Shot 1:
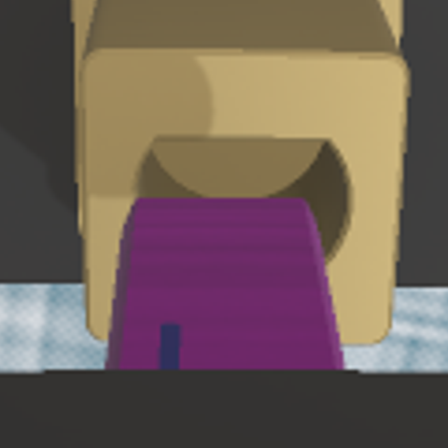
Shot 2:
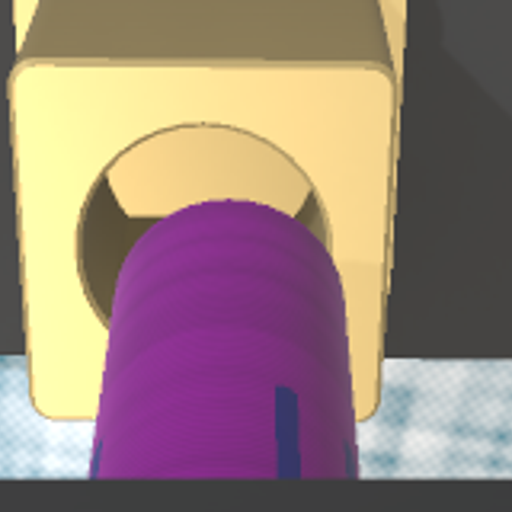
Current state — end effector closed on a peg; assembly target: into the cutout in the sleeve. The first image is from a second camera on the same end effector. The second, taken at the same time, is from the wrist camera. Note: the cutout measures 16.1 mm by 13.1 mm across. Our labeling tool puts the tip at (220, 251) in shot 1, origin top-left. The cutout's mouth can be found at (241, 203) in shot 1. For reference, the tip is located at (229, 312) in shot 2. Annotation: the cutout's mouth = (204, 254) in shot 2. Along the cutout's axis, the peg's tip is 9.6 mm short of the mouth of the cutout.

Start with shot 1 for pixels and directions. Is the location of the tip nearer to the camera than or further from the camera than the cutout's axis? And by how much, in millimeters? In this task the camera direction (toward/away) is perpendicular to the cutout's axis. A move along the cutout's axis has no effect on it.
0 mm
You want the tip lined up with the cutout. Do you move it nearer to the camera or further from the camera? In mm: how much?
0 mm
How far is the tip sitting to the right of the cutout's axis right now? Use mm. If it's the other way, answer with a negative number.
-2
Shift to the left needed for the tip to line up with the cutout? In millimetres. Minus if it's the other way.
-2
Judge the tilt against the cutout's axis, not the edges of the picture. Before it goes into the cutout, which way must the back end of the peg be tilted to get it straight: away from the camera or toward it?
The back end must be tilted 3° away from the camera.
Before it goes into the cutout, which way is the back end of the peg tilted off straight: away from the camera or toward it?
The back end is tilted 3° toward the camera.
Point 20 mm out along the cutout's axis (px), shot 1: (249, 315)
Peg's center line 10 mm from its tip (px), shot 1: (222, 305)
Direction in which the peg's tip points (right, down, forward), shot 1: [0.00, -0.56, 0.83]
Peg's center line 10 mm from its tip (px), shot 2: (227, 387)
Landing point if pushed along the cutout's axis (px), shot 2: (231, 255)
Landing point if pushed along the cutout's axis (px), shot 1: (218, 202)
